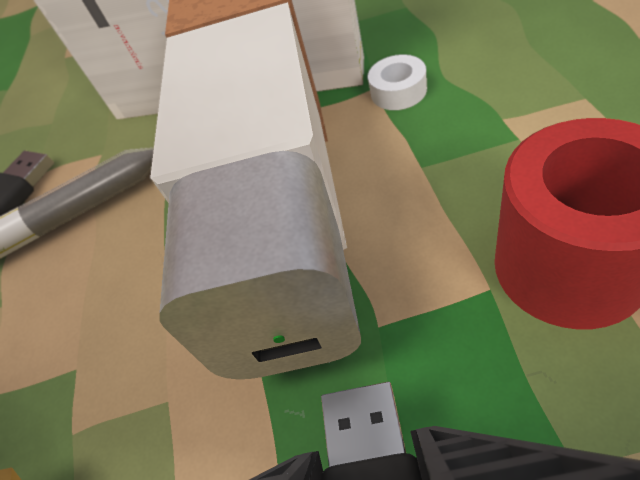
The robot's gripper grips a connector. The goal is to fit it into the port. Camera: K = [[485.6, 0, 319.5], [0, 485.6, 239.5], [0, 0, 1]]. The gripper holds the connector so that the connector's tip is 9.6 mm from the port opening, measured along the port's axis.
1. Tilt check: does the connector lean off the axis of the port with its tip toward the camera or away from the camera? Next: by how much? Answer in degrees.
away, 4 degrees
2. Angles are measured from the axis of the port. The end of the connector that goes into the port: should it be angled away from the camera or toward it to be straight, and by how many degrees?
Toward the camera, 4°
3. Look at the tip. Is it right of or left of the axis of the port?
right
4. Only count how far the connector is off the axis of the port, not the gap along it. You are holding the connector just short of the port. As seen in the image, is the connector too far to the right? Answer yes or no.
Yes
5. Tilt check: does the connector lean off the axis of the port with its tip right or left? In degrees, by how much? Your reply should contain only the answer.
right, 1 degree
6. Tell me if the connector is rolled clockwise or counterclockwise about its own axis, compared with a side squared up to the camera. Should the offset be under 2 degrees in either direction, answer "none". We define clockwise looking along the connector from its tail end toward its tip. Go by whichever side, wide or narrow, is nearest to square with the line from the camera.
counterclockwise
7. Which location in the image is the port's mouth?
(286, 350)
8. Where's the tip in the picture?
(357, 392)
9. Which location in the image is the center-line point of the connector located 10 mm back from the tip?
(367, 452)
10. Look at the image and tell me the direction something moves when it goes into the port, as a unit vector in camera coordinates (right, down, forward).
[-0.13, -0.78, 0.62]
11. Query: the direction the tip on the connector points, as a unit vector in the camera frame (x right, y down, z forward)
[-0.10, -0.73, 0.67]
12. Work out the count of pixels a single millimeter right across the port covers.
5.5
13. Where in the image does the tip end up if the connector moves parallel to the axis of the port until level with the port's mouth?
(347, 342)
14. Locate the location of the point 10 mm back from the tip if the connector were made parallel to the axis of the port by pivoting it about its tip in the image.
(368, 453)
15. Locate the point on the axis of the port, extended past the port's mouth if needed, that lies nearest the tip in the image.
(292, 402)
